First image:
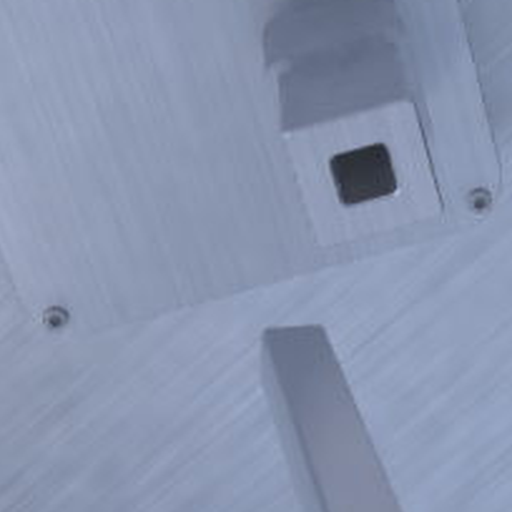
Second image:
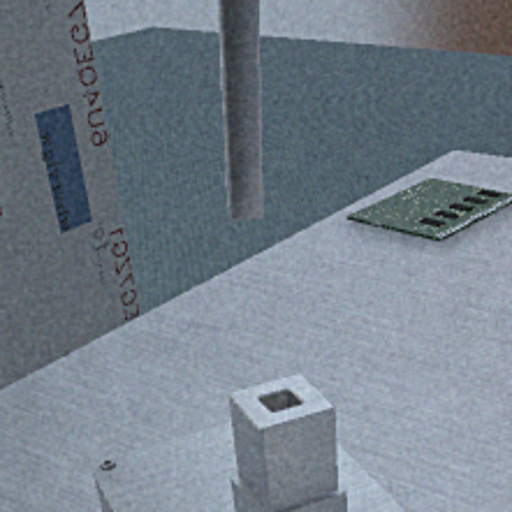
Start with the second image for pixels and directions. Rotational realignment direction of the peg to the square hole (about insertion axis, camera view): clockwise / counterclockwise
counterclockwise
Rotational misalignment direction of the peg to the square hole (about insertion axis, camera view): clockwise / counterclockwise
clockwise
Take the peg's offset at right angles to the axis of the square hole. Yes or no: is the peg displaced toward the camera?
No
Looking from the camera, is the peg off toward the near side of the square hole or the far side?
Far side
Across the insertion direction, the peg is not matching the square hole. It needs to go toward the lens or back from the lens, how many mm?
Toward the lens, 11.9 mm.
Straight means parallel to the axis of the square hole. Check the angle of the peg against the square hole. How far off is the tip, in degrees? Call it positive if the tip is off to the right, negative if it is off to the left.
-3°
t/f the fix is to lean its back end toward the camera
false
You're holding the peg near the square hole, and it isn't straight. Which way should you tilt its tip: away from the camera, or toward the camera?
toward
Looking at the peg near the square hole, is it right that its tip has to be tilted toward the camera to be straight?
Yes
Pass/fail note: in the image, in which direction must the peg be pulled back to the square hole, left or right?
Right
